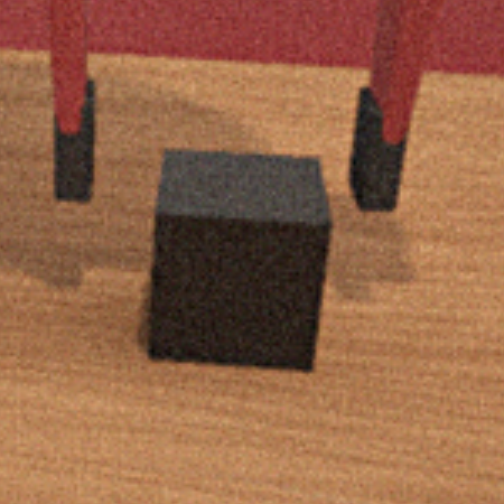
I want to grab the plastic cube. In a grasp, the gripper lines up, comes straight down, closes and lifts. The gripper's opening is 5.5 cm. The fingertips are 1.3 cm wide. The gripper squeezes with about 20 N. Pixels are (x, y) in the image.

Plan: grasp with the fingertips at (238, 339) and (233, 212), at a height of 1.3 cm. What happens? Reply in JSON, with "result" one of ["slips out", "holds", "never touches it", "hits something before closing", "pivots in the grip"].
{"result": "holds"}
